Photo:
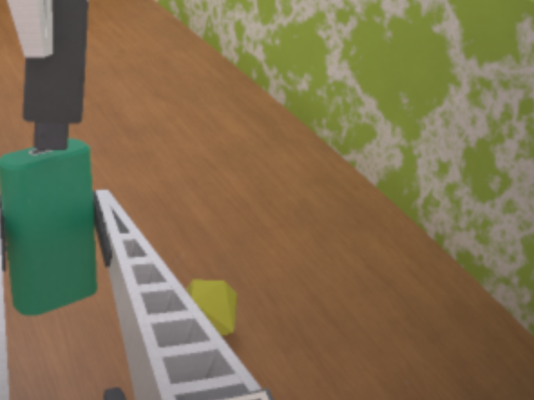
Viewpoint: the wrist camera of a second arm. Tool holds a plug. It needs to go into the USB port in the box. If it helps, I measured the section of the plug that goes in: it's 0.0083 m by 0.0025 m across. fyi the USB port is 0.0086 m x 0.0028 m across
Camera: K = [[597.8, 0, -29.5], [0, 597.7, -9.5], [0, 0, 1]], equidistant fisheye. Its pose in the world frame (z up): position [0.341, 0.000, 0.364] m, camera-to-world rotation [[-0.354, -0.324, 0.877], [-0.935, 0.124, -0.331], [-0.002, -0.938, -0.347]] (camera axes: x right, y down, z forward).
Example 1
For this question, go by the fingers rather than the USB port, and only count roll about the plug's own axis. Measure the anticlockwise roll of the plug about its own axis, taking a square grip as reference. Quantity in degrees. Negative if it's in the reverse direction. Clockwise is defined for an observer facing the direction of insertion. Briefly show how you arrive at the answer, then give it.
Across its tip, its midline runs from (33,147) to (67,149)
Square in the fingers, that would run from (35,145) to (65,151)
So it's rolled about 31° anticlockwise
=> +31

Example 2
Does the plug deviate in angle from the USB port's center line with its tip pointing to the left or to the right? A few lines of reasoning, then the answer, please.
Tip at (50,148)
30 mm back along its center line: (56,24)
If it were straight, that would be at (38,25)
The difference has a component of 18.3 px to the right
At about 4.3 px/mm, that's 18.3 / 4.3 = 4.3 mm
Its tail end leans asin(4.3 / 30) = 8° that way, so its tip points to the left
=> left

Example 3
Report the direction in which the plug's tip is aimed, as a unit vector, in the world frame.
[-0.30, 0.16, -0.94]

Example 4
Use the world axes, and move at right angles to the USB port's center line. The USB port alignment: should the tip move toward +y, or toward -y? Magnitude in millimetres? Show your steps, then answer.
Move to the right ≈ -1.1 mm, along [-0.41, -0.90, 0.13]
Move further from the camera ≈ 17.5 mm, along [0.86, -0.43, -0.27]
y: -1.1 × -0.9 + 17.5 × -0.43 = -6.5 mm
=> 6.5 mm -y

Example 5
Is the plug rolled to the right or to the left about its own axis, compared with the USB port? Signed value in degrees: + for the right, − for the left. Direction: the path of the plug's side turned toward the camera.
-26

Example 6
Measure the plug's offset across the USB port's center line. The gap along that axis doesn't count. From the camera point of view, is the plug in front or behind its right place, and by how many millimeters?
In front, 17.5 mm

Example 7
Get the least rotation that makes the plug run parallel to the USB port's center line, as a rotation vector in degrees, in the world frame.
[-9, 0, 3]

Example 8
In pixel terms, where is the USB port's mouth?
(46,149)

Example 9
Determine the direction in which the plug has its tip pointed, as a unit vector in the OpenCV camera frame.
[-0.04, 1.00, 0.01]

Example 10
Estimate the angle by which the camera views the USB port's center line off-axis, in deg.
70

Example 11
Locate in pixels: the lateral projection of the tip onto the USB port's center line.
(44,127)

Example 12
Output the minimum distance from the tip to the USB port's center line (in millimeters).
17.5
